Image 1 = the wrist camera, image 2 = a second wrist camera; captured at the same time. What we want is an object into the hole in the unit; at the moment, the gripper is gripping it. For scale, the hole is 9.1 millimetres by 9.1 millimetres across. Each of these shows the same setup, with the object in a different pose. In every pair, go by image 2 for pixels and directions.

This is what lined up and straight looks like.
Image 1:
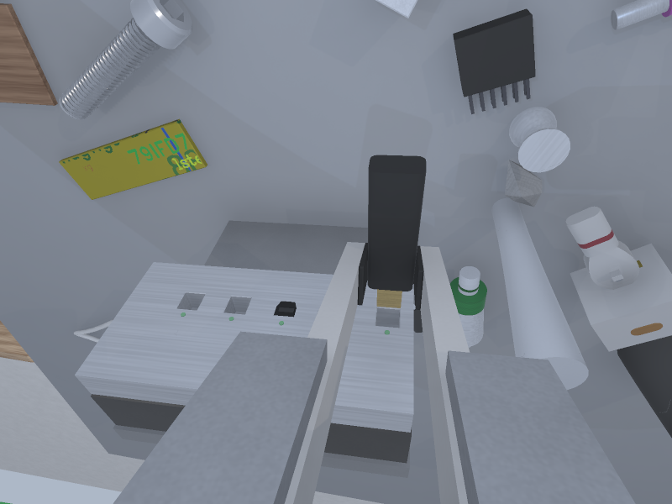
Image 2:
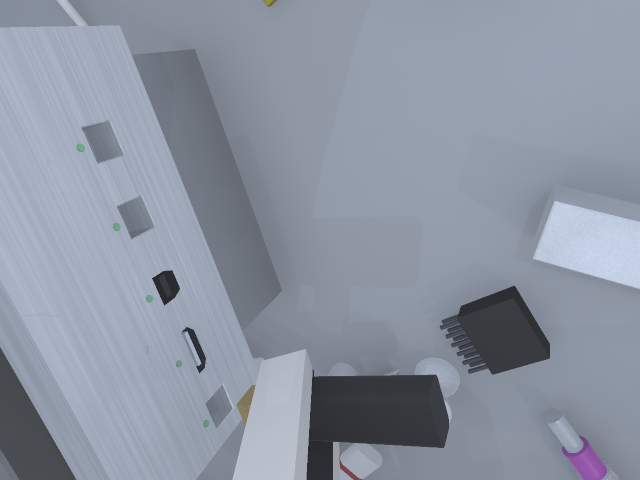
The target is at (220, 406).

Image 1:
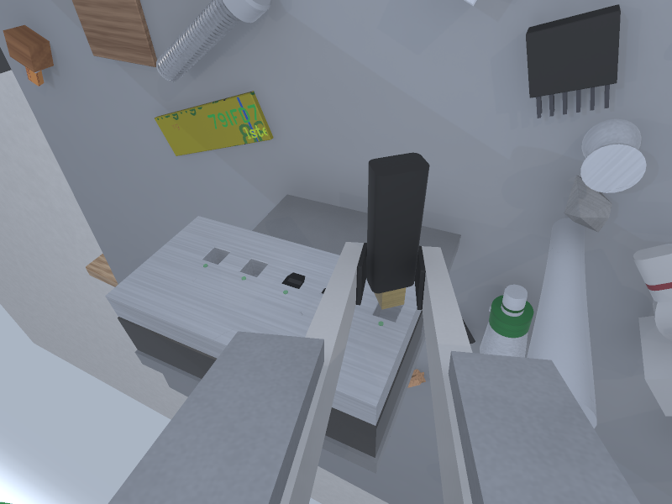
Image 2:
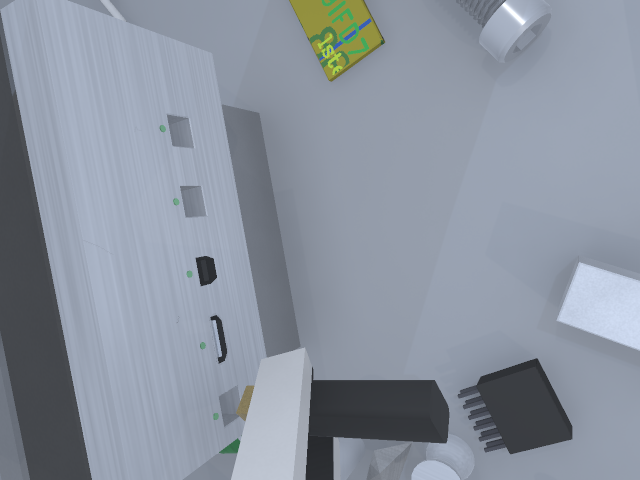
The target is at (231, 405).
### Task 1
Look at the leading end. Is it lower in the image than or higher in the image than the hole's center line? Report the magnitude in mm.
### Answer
0.1 mm lower
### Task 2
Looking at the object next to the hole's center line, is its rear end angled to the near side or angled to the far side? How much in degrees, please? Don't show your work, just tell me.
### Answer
0°
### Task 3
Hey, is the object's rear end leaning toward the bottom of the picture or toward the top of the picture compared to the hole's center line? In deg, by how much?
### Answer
0°
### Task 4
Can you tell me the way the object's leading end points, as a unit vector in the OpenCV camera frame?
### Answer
[-0.88, 0.13, 0.46]

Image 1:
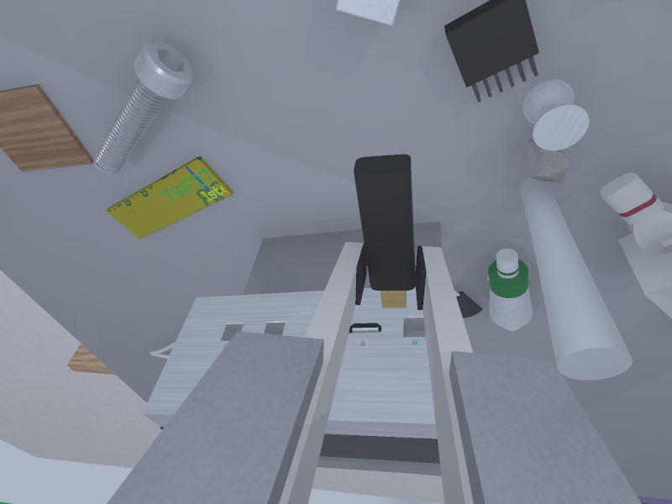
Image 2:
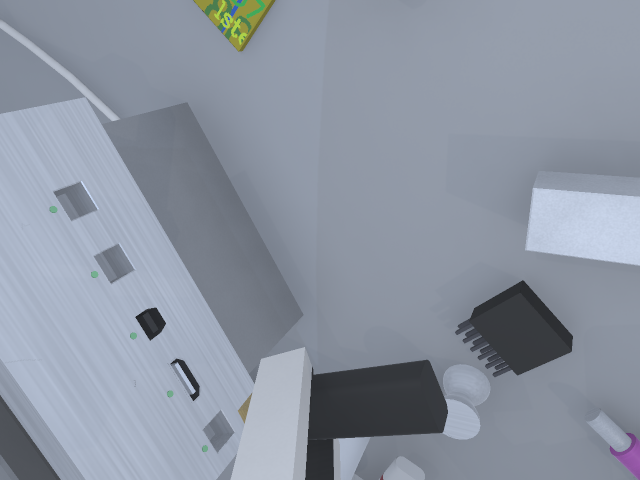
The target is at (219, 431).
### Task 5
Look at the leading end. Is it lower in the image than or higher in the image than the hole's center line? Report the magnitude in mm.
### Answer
4.4 mm higher
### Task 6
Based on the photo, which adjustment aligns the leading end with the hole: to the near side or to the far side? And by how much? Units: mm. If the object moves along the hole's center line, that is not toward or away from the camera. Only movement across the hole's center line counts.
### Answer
3.3 mm to the far side
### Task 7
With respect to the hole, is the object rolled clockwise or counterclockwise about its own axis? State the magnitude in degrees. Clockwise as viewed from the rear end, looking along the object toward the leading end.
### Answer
0°
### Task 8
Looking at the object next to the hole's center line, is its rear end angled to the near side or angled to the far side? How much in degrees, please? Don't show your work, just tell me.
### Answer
7° to the far side
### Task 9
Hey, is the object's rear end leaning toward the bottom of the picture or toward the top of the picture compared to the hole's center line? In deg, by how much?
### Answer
1° down
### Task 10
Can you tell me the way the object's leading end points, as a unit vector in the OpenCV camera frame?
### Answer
[-0.84, 0.24, 0.49]

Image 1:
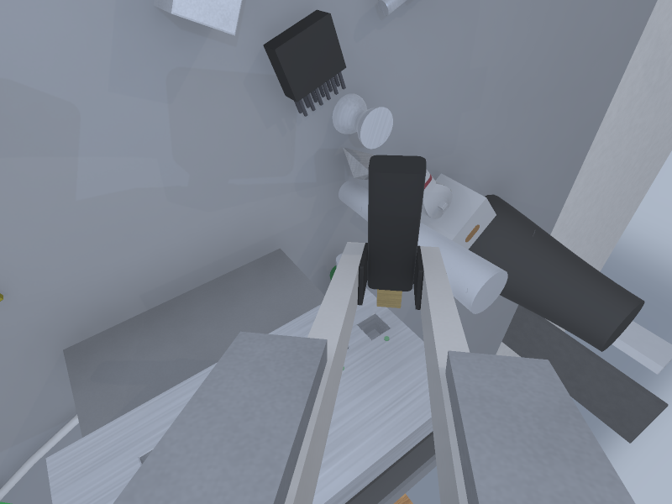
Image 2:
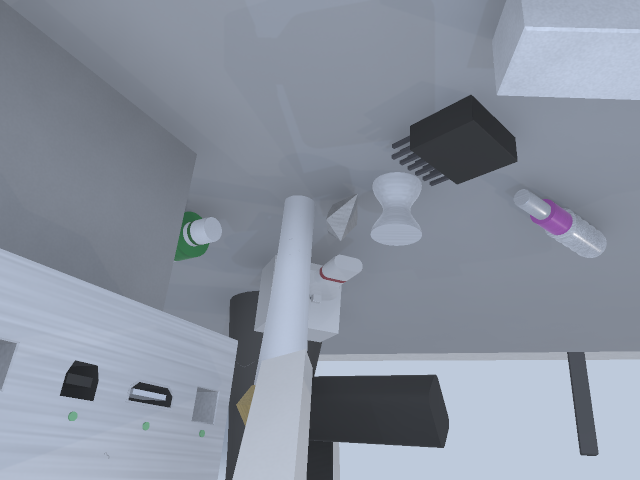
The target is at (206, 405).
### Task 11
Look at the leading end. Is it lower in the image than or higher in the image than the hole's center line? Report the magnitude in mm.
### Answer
0.1 mm lower
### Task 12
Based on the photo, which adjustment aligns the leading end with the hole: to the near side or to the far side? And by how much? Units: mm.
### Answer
8.1 mm to the near side
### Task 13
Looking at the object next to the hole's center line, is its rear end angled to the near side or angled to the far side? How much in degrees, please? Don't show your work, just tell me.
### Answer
0°
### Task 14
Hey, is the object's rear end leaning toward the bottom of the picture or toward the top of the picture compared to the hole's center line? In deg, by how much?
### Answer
0°
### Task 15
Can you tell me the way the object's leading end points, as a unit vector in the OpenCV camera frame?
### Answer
[-0.88, 0.13, 0.46]
